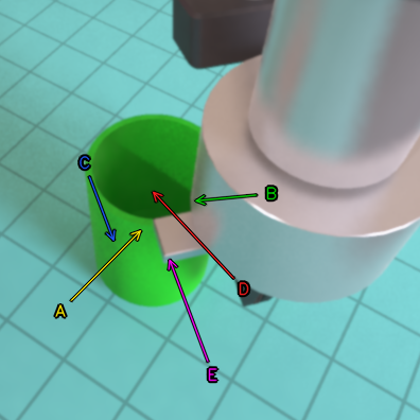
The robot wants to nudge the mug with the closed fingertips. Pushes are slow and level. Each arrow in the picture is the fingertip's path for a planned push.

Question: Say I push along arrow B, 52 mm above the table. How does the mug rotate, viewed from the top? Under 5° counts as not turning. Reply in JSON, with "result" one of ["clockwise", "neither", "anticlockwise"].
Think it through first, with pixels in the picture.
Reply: The push goes from [256, 195] to [196, 200].
In the picture, it goes mostly left.
The center of mass is at [162, 214]. Projected to the push's height, it's at [163, 200].
The push's line passes through the center of mass.
Pushing left, through the center of mass, slides it with almost no turn.
Answer: {"result": "neither"}
